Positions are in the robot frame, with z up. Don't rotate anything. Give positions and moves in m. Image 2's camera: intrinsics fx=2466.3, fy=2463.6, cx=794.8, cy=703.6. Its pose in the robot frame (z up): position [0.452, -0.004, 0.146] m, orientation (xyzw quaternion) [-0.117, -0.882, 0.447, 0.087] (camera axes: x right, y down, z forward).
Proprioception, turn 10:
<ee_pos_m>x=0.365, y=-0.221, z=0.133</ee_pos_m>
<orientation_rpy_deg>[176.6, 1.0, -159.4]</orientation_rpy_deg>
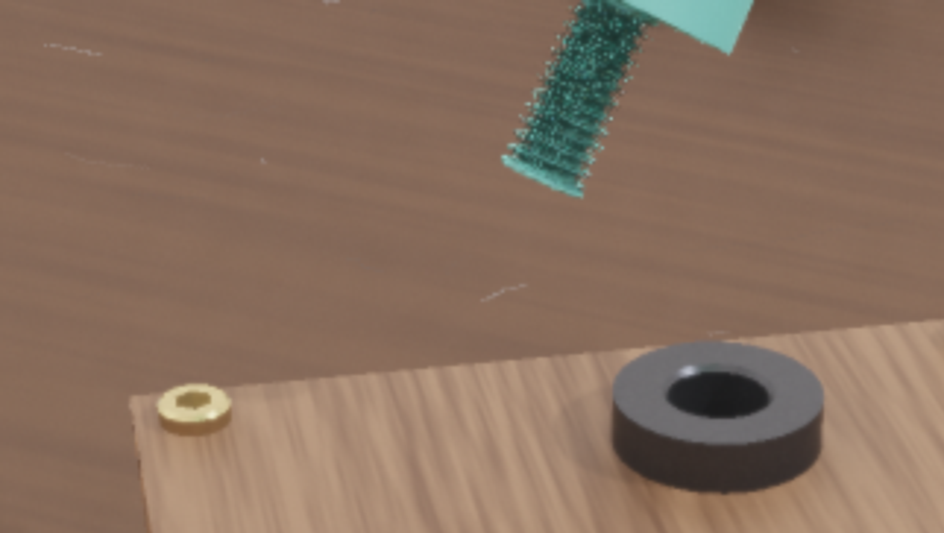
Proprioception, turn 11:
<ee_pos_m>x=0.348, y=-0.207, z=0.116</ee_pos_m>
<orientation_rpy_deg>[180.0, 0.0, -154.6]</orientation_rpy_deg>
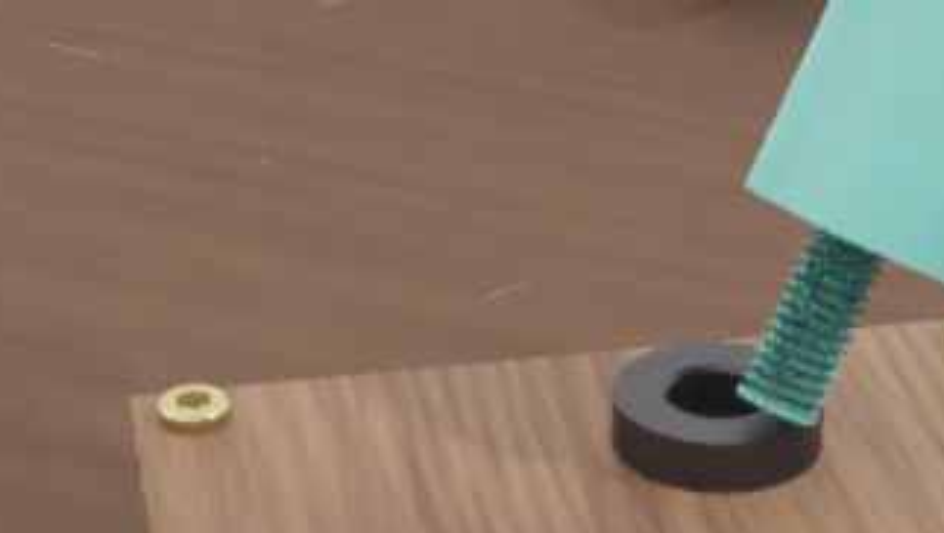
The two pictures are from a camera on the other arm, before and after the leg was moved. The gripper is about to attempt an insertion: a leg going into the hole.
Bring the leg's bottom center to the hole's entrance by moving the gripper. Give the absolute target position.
x=0.351, y=-0.215, z=0.114

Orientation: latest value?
[180.0, 0.0, -154.6]

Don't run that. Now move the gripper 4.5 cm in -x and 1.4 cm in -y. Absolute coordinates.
x=0.303, y=-0.221, z=0.116
